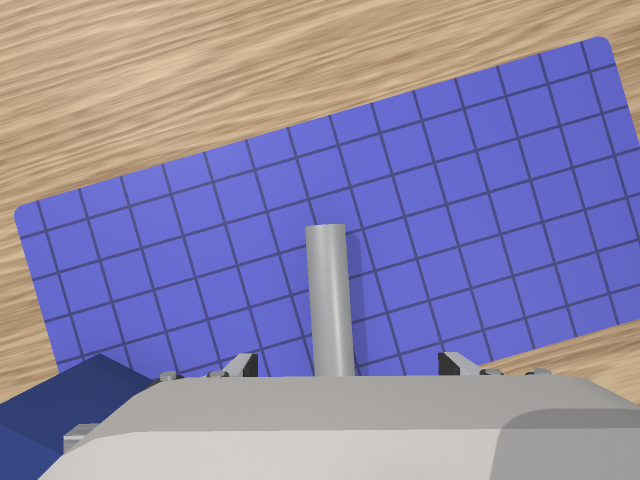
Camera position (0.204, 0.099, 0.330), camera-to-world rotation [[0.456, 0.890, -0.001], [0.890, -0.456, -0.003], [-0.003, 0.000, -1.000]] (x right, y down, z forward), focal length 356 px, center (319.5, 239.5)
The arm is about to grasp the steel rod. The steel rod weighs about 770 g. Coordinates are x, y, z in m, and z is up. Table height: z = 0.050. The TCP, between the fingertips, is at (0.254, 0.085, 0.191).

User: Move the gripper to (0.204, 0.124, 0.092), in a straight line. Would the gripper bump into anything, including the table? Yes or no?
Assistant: No

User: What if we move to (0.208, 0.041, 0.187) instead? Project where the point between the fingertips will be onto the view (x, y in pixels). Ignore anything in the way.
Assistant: (197, 316)

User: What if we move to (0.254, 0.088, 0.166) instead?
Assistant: (351, 348)

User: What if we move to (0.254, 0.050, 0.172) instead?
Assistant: (275, 392)

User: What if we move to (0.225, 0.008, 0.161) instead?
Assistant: (171, 368)

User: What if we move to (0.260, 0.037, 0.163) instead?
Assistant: (258, 407)

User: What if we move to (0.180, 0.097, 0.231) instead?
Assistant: (277, 166)

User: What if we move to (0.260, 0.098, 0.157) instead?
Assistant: (371, 344)

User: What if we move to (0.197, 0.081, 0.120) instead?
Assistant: (288, 243)
